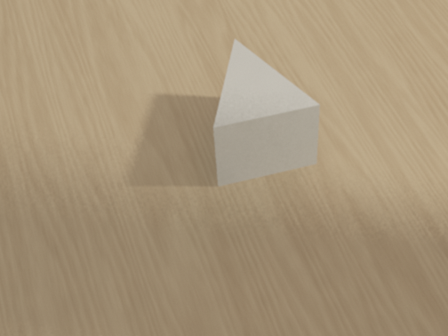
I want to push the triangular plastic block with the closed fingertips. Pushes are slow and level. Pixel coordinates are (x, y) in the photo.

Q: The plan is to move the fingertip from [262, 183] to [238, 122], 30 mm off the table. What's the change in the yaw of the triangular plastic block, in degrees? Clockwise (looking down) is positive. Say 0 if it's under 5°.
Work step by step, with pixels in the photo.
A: In the photo, it goes mostly up.
The center of mass is at [256, 119]. Projected to the push's height, it's at [256, 104].
The push's line passes left of the center of mass.
Pushing up, left of the center of mass, turns it clockwise.
Answer: 32
